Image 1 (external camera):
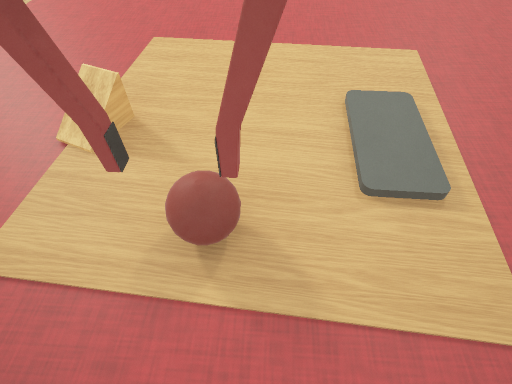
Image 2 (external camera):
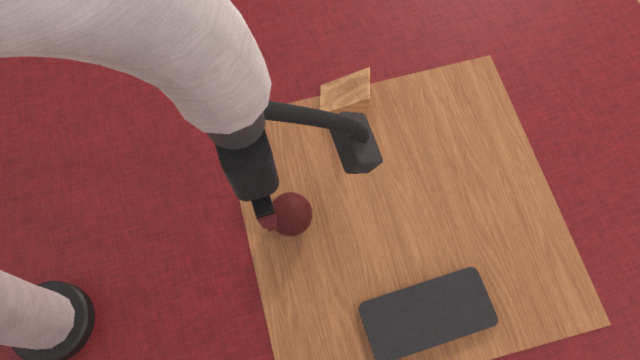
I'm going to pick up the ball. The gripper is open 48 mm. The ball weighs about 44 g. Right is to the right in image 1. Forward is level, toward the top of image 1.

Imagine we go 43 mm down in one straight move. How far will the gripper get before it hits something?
All the way
